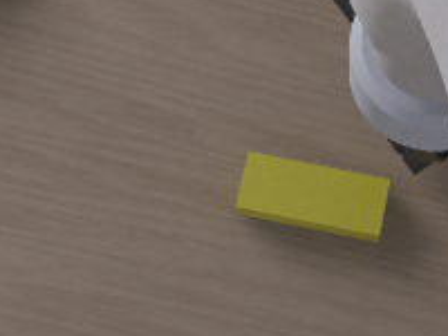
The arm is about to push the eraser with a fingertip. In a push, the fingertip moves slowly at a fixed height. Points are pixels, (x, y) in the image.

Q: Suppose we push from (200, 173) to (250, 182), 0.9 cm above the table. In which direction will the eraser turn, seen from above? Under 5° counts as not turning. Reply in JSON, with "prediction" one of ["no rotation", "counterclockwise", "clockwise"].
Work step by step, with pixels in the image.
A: In the image, it goes mostly right.
The center of mass is at (313, 196).
The push's line passes through the center of mass.
Pushing right, through the center of mass, slides it with almost no turn.
Answer: {"prediction": "no rotation"}
